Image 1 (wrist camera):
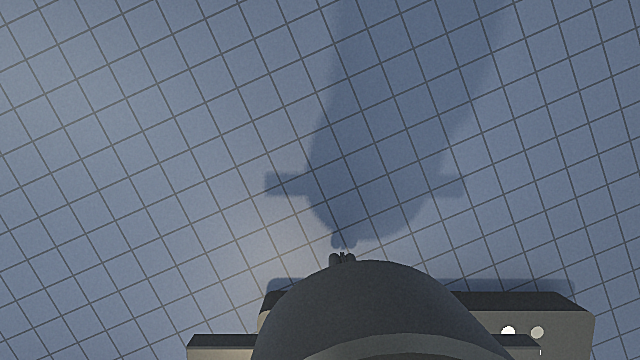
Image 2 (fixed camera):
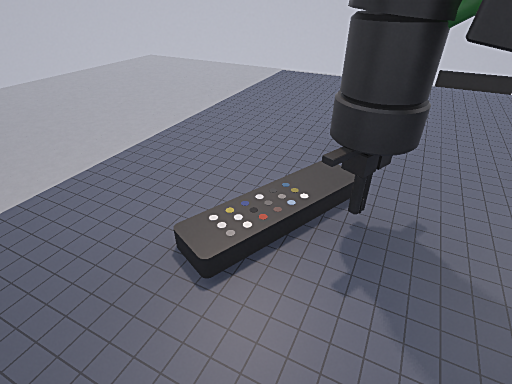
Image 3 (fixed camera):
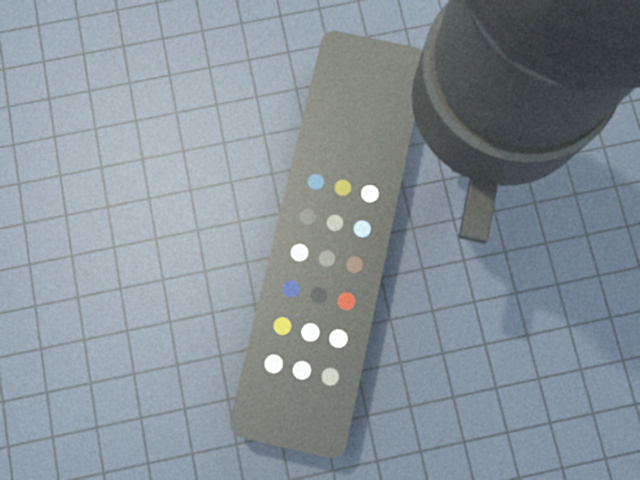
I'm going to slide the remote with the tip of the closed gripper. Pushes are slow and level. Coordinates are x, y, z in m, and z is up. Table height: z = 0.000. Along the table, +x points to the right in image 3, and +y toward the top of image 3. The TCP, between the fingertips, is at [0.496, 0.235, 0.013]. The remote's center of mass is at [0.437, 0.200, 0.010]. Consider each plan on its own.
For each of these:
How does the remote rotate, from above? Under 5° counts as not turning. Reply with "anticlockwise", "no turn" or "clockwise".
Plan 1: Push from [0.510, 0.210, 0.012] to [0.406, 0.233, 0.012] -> anticlockwise
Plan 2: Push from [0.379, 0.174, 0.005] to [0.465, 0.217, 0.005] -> no turn
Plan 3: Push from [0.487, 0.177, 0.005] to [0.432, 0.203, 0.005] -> no turn
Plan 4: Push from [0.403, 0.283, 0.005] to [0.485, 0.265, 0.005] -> clockwise
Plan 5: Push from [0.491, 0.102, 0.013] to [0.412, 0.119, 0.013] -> clockwise
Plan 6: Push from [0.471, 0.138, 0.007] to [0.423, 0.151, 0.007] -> clockwise
